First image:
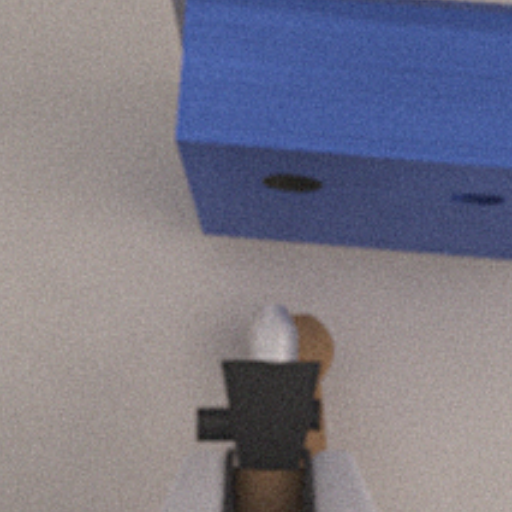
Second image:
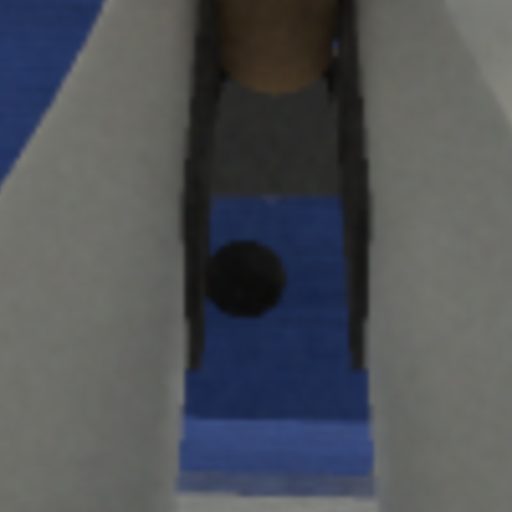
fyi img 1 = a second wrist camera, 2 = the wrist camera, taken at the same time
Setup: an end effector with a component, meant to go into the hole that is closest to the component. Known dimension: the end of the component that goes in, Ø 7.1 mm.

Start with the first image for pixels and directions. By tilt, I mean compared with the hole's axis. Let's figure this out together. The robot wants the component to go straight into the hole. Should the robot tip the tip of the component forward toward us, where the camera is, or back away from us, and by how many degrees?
Back away from us, 6 degrees.
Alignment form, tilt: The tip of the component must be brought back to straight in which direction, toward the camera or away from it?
The tip must be brought back 6° away from the camera.
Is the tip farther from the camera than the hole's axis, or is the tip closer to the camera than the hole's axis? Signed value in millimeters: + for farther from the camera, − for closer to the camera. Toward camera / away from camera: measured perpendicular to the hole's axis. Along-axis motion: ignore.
3.0
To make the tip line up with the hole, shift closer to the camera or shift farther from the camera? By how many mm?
closer, 3.0 mm
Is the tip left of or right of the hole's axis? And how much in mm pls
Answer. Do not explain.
left, 1.3 mm
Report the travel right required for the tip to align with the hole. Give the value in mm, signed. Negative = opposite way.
1.3
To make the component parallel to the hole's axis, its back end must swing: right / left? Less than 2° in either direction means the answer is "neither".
left
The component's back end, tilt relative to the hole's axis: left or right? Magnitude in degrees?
right, 4°
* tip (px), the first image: [272, 306]
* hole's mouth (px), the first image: [292, 183]
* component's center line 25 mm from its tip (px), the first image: [269, 492]
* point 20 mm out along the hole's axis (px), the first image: [279, 337]
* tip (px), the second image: [271, 183]
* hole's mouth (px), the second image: [244, 278]
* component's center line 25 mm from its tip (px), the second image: [276, 20]
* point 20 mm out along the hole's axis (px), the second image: [260, 193]
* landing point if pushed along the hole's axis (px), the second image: [258, 250]
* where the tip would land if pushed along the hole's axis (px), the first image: [281, 189]
